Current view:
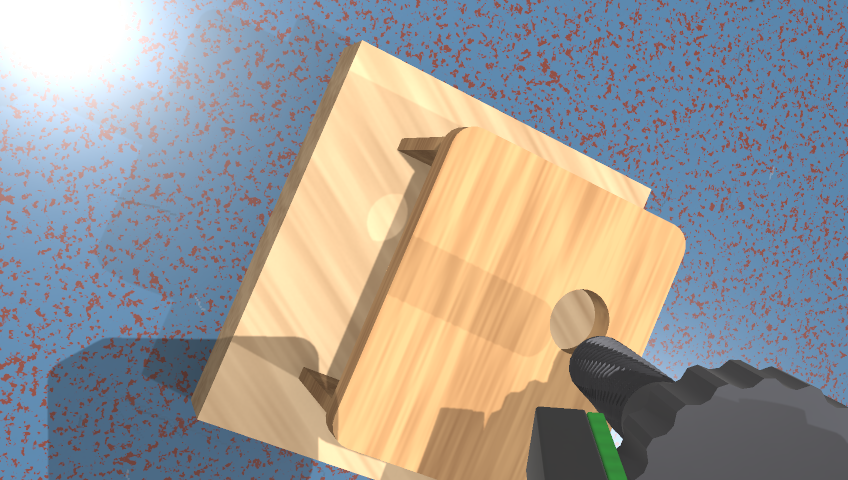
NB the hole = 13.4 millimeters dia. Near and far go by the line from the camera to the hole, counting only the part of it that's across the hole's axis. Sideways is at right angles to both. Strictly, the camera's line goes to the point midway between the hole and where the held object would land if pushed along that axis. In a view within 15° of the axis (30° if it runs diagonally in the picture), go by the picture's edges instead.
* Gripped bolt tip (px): (599, 365)
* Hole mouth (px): (579, 322)
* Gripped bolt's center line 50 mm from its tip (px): (685, 443)
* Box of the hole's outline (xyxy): [549, 289, 609, 355]
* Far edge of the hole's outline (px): (606, 333)
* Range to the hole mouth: 18.8 cm
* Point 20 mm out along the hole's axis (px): (633, 341)
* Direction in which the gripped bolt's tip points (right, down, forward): [-0.04, -0.07, 1.00]
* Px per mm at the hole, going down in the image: 5.0
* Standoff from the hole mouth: 12.4 mm
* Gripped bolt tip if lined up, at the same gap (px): (611, 333)
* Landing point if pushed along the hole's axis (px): (568, 352)

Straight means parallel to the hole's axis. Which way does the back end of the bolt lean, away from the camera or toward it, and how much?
Toward the camera, 16 degrees.

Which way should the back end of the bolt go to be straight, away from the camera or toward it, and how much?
Away from the camera, 16 degrees.

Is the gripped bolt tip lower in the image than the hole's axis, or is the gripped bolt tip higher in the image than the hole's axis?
Lower

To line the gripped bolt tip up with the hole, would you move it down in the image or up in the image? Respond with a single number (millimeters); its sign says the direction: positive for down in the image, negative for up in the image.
-6.4
